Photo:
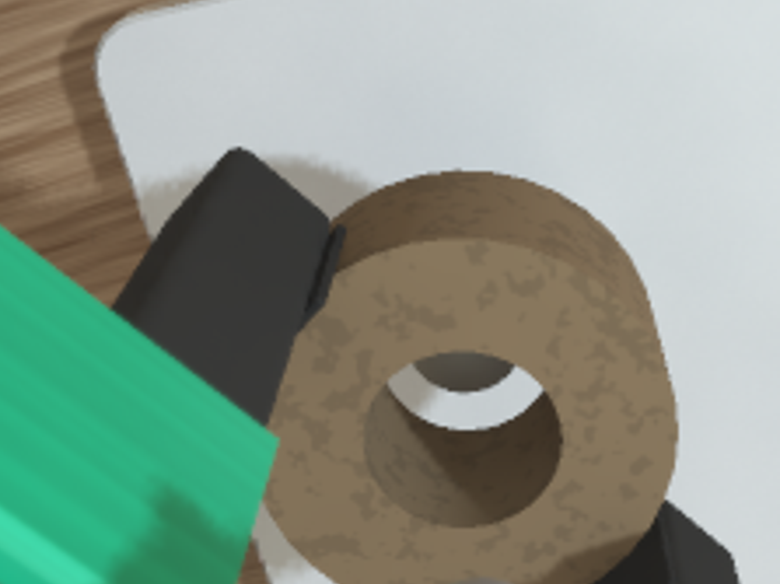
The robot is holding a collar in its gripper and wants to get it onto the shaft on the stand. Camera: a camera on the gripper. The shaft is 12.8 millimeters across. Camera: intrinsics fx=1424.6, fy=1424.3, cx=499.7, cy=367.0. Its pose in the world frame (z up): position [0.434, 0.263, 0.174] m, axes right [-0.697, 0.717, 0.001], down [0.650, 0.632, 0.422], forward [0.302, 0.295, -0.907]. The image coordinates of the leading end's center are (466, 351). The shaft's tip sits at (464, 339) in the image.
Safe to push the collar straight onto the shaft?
Yes. It's lined up and straight, so slide it straight on.

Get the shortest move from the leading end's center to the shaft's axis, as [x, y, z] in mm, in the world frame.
[-0.4, -0.7, 0.0]

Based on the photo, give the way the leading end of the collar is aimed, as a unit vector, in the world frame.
[0.00, 0.00, -1.00]

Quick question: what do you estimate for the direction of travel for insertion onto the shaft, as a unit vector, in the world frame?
[0.00, 0.00, -1.00]

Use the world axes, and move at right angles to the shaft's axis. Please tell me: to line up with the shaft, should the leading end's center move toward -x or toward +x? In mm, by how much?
0 mm

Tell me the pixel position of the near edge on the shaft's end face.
(467, 285)

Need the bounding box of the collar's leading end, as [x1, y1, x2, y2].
[278, 170, 655, 514]

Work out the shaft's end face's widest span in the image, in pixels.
118 px

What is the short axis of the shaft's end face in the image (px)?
107 px

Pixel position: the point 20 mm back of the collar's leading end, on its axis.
(462, 438)

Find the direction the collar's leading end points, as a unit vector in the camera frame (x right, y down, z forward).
[0.00, -0.42, 0.91]

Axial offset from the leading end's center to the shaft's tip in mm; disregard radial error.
1 mm

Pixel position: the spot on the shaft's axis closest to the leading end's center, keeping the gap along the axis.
(464, 345)

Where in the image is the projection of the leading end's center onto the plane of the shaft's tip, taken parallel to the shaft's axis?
(466, 346)
